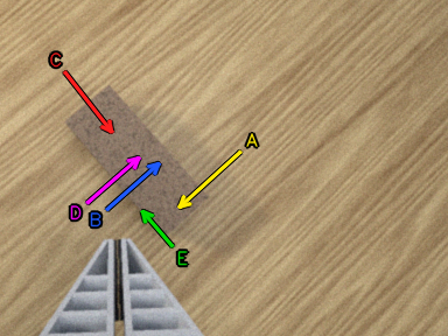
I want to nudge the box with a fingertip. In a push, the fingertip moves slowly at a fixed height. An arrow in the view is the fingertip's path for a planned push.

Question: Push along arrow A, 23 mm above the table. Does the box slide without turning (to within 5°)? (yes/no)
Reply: no
